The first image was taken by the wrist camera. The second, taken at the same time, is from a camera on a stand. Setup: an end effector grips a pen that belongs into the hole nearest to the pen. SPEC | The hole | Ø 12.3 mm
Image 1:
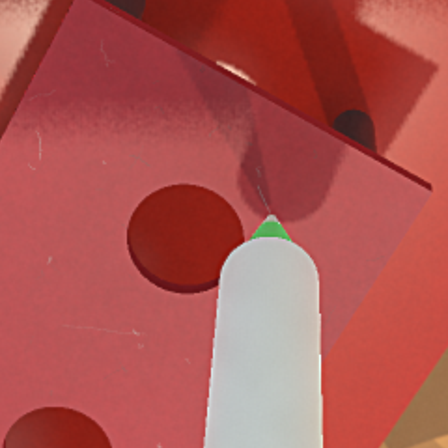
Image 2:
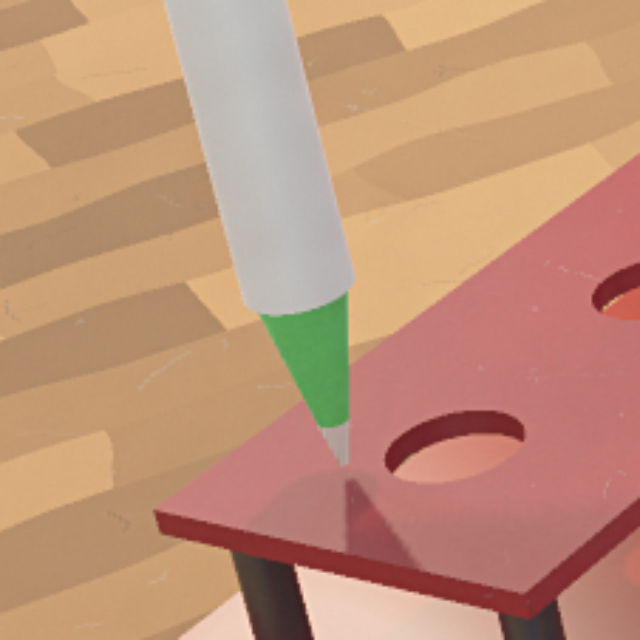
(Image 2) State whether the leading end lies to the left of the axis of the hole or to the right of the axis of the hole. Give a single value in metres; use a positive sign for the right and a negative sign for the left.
-0.0094

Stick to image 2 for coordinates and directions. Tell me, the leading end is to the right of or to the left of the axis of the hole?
left

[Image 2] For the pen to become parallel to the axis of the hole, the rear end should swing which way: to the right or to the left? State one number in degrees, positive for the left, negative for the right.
0
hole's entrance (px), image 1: (185,239)
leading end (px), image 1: (271,218)
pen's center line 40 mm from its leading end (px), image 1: (265,391)
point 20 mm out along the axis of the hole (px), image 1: (174,318)
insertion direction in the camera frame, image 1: [0.00, -0.48, 0.88]
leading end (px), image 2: (344,462)
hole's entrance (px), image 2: (454,445)
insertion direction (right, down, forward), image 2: [0.16, 0.88, 0.45]
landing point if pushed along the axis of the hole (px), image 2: (347,473)
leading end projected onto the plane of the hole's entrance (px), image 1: (271,215)
